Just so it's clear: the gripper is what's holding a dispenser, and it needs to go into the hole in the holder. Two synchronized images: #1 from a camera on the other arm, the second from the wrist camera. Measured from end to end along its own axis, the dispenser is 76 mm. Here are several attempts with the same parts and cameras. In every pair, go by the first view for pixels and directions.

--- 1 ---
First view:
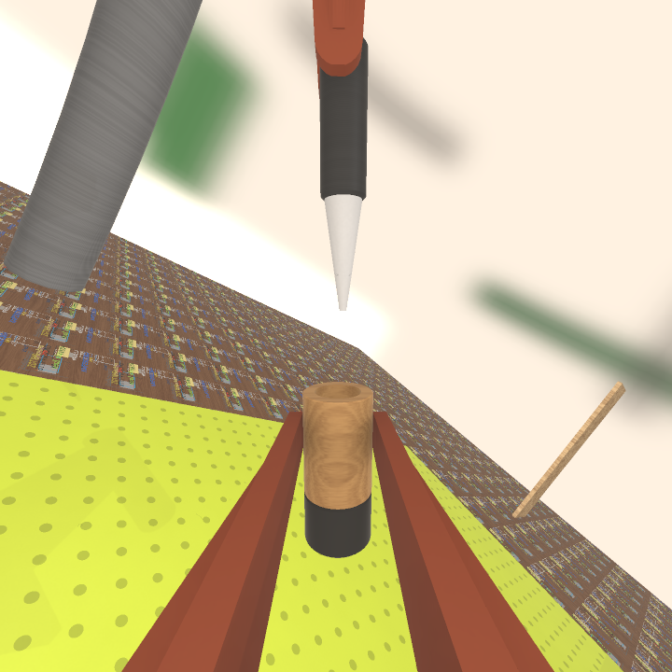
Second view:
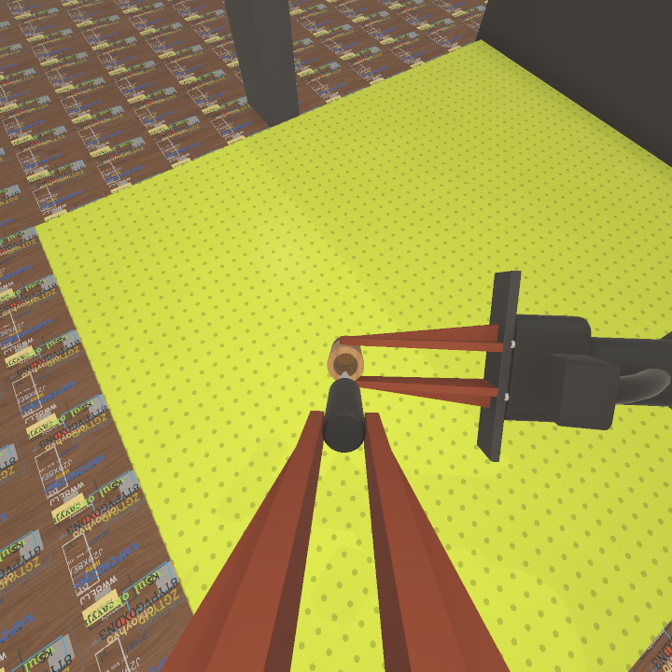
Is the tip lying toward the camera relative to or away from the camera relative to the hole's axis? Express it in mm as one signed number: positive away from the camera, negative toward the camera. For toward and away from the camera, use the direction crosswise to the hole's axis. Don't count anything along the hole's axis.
0.2

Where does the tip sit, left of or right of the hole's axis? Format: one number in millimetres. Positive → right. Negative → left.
1.6

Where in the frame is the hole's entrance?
(337, 391)

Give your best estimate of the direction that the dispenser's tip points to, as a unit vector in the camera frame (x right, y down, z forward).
[0.00, 0.99, 0.15]

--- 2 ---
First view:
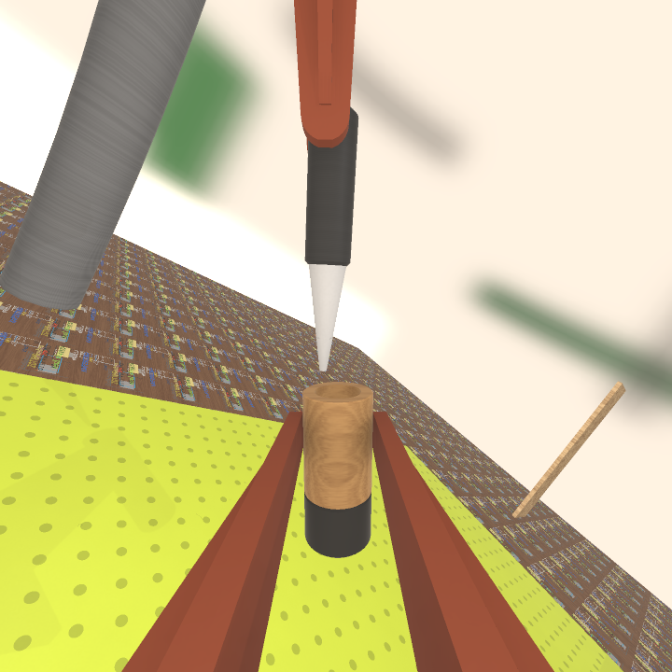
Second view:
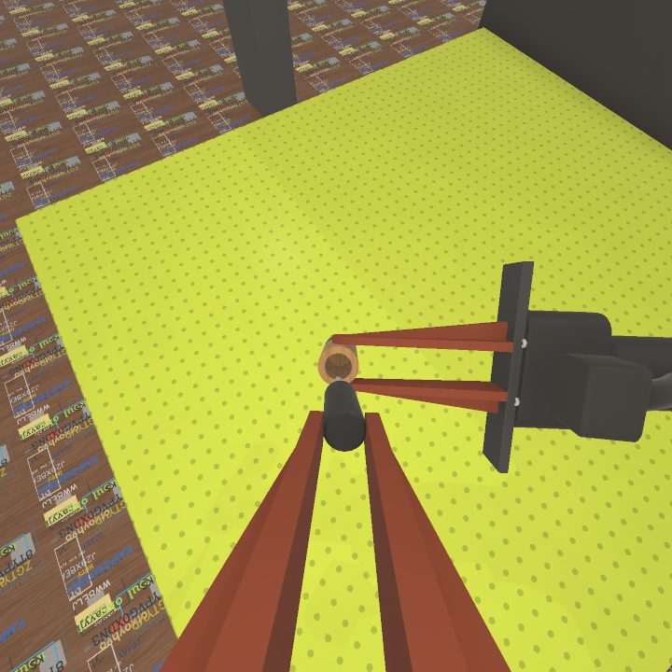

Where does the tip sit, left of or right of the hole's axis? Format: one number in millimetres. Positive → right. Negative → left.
-4.9

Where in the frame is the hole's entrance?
(337, 391)

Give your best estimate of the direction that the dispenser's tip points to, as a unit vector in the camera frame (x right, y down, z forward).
[-0.05, 0.98, 0.21]

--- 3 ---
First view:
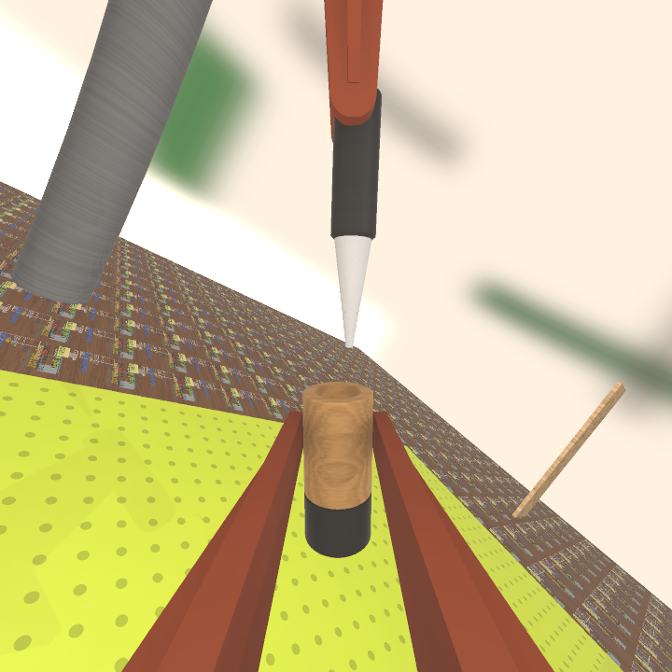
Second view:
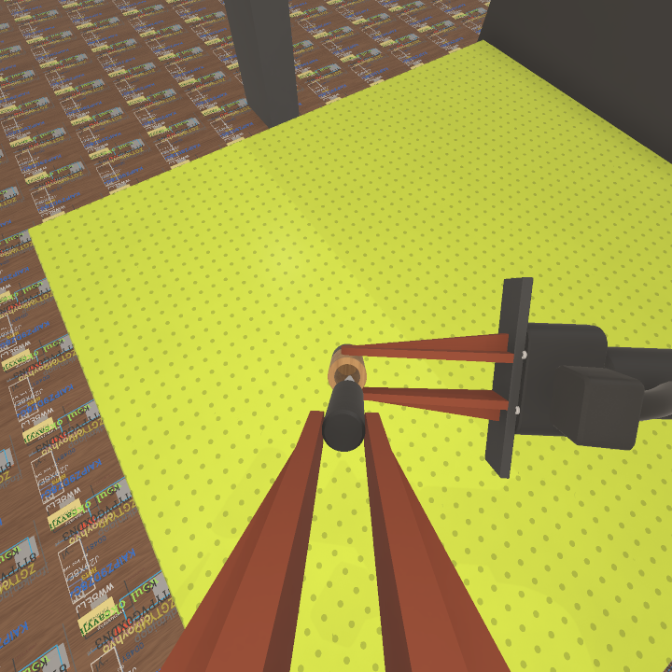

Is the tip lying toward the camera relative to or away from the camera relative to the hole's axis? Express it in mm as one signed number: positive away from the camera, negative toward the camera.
-1.2

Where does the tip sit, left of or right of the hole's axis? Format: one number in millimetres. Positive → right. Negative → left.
3.7

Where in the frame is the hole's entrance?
(337, 391)

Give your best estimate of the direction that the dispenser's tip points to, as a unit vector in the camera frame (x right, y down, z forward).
[-0.03, 0.99, 0.11]
